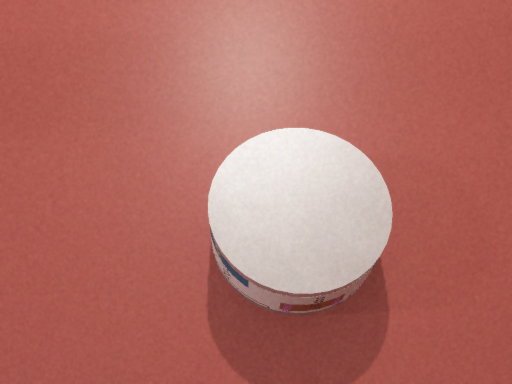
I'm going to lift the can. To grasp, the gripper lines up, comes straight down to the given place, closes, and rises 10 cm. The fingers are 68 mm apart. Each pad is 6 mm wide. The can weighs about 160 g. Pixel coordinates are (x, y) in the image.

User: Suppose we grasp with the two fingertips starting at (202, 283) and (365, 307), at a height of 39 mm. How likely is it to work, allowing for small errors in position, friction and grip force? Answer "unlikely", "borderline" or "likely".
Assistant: unlikely
